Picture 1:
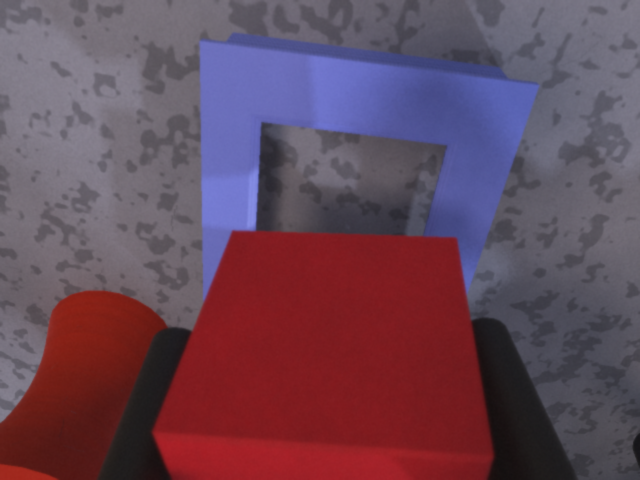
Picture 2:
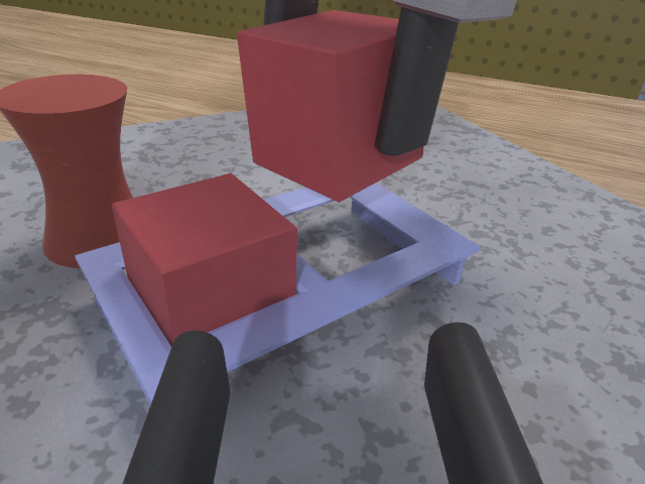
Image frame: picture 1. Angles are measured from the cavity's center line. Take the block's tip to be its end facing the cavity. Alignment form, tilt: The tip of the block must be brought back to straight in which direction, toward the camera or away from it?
The tip must be brought back 4° away from the camera.
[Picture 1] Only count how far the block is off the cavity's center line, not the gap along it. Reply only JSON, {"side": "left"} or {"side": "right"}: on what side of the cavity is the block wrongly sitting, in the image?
{"side": "right"}
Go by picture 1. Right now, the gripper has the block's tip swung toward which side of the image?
Right
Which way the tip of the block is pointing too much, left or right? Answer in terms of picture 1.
It points too much to the right.
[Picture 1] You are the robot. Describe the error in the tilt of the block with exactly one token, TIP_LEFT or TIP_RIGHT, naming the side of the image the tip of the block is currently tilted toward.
TIP_RIGHT
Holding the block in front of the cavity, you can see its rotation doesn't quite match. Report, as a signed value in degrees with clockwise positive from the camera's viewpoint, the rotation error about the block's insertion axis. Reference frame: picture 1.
-8 degrees
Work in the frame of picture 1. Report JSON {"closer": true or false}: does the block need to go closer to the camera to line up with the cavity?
{"closer": true}
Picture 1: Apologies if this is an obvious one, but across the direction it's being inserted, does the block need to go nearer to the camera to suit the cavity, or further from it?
nearer
